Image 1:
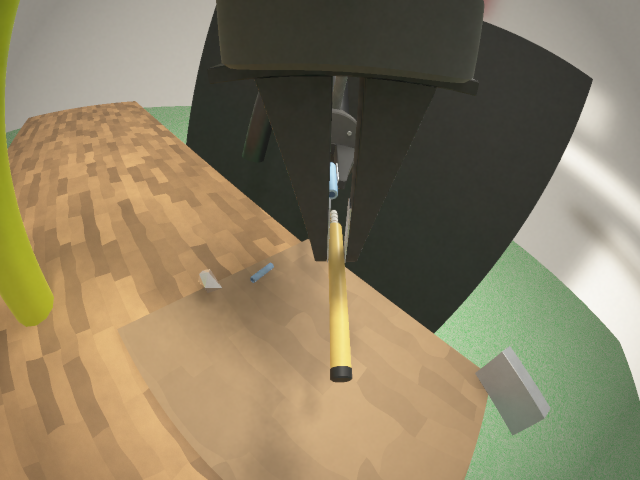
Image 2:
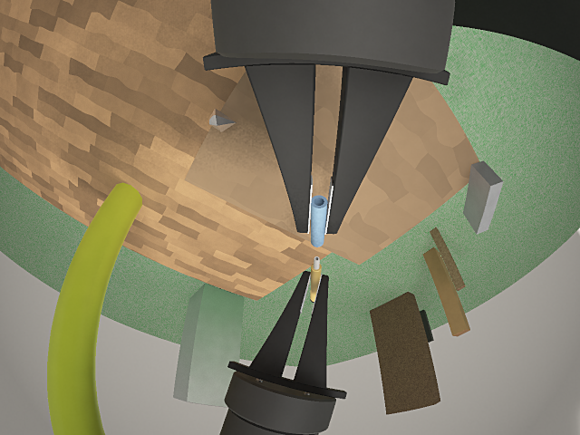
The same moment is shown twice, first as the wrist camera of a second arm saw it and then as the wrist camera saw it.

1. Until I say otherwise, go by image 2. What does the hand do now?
Move the held tube 1.4 mm nearer to the camera. Then push it straight on.
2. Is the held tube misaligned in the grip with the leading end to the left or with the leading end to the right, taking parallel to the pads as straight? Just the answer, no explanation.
Right
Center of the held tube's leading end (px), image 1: (331,194)
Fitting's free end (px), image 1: (333,212)
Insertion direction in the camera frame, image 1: [-0.01, 0.70, -0.72]
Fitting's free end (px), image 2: (316,258)
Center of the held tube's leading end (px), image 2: (317,241)
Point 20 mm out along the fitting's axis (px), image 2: (317,245)
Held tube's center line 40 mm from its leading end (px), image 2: (319,203)
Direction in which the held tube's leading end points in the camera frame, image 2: [0.07, 0.59, 0.81]
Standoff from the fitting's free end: 22.6 mm
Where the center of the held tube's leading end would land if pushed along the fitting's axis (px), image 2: (316,257)
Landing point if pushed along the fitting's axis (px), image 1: (332,213)
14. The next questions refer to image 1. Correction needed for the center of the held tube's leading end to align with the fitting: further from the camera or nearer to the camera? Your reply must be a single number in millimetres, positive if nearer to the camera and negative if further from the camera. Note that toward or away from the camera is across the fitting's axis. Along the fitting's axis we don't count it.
1.3
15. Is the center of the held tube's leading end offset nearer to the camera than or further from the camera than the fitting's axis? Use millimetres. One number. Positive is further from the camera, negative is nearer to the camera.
1.3
